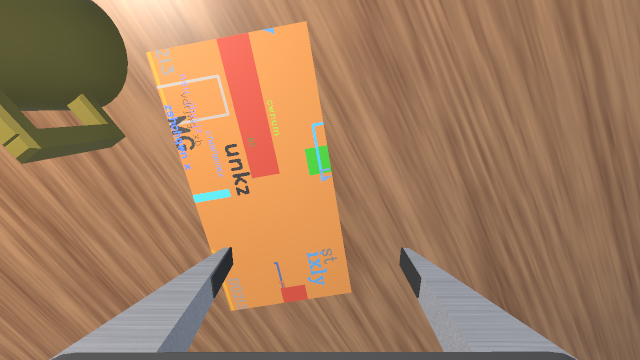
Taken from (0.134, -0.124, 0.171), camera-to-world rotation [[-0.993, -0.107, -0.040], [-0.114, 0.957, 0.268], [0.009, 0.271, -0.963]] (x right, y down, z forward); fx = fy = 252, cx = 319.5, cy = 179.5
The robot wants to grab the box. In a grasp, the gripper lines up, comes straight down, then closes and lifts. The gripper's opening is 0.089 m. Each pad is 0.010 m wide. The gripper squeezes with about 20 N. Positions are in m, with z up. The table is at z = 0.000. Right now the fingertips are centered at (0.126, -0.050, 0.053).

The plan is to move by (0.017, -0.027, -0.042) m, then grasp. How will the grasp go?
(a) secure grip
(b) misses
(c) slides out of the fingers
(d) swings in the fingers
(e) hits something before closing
e
